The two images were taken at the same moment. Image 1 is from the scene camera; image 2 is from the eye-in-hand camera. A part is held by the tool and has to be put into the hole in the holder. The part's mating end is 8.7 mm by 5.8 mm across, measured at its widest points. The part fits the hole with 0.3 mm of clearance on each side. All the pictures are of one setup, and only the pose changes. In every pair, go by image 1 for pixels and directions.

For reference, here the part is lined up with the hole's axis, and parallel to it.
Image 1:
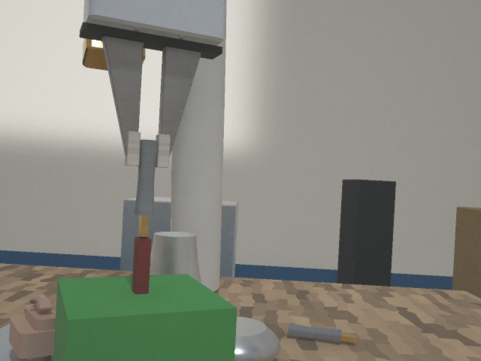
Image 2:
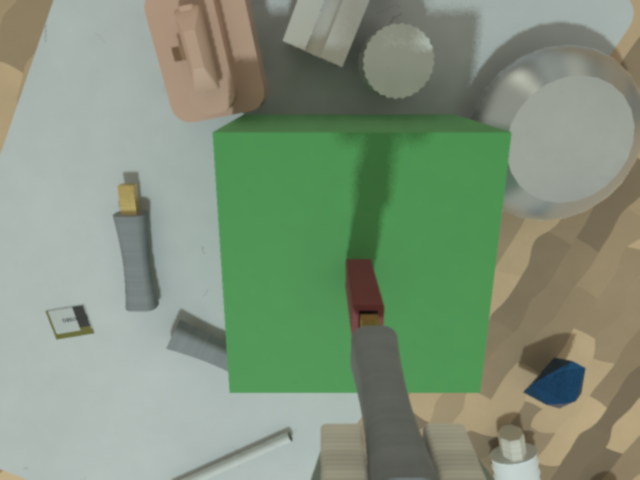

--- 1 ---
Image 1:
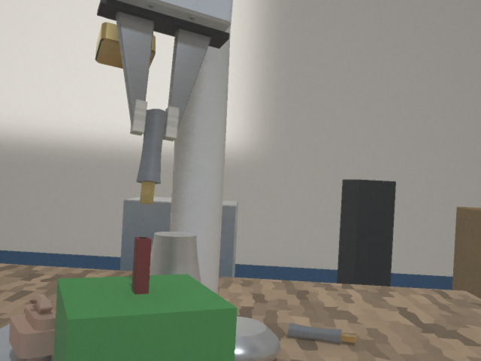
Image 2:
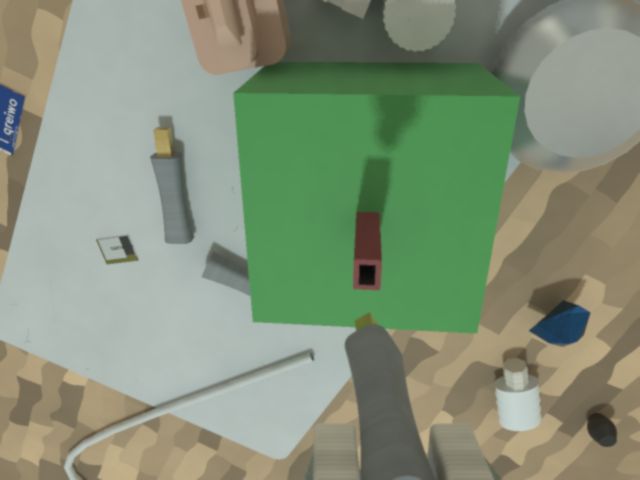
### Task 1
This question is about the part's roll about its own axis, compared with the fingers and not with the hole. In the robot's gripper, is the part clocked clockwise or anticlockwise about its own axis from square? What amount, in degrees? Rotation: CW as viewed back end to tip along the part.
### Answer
Anticlockwise, 32 degrees

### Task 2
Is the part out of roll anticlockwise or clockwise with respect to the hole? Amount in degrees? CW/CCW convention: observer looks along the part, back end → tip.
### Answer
Anticlockwise, 32 degrees

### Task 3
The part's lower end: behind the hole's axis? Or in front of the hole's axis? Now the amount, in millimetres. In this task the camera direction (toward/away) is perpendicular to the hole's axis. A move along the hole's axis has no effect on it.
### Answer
In front, 2.5 mm

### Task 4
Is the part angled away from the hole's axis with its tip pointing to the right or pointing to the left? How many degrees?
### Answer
Left, 3 degrees
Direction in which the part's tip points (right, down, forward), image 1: [-0.07, 0.98, -0.18]

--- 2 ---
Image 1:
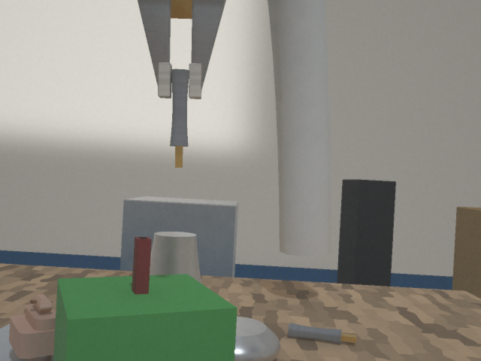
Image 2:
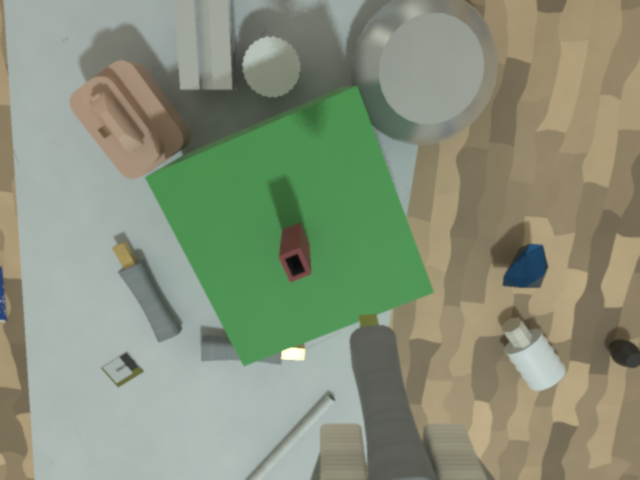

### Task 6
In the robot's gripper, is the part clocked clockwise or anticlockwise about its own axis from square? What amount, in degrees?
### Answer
Anticlockwise, 6 degrees

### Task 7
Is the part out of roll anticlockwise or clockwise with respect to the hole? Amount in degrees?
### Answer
Clockwise, 17 degrees

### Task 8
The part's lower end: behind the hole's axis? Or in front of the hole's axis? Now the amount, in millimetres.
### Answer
In front, 4.4 mm

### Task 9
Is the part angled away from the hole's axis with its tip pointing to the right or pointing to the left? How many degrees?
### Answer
Right, 2 degrees
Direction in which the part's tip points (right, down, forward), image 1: [-0.02, 1.00, 0.03]
